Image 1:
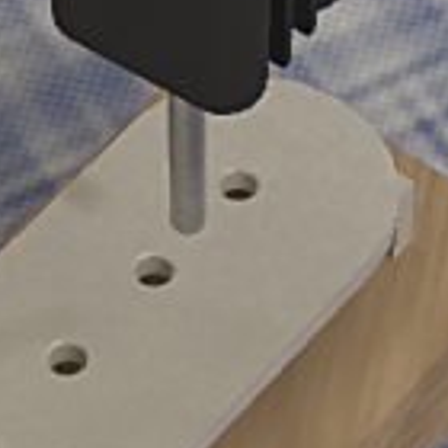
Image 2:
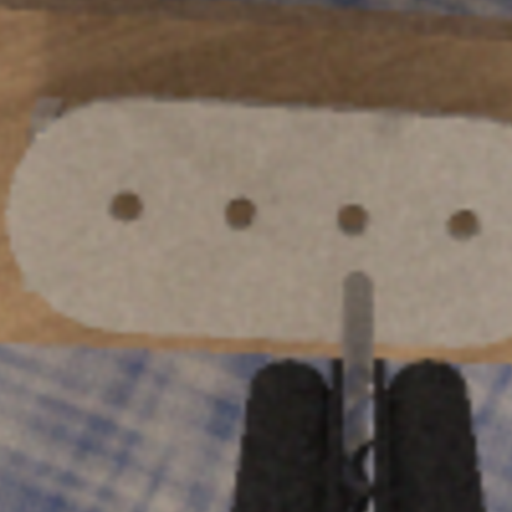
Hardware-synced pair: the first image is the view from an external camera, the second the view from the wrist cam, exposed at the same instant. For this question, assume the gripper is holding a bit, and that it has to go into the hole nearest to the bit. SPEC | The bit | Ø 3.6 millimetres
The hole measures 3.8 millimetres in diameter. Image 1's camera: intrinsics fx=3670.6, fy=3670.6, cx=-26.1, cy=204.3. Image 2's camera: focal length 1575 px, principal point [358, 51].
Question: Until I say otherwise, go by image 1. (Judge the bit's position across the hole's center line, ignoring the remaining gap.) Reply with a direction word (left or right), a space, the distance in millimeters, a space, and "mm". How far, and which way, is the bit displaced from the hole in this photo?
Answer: right 3.4 mm

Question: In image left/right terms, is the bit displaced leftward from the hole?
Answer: No

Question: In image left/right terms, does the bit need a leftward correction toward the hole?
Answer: Yes

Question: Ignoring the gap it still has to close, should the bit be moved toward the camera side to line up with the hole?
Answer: No

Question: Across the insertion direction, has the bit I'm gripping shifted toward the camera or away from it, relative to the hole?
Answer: It has shifted toward the camera.

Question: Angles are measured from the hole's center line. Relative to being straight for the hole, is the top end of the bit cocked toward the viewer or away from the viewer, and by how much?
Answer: Toward the viewer, 6°
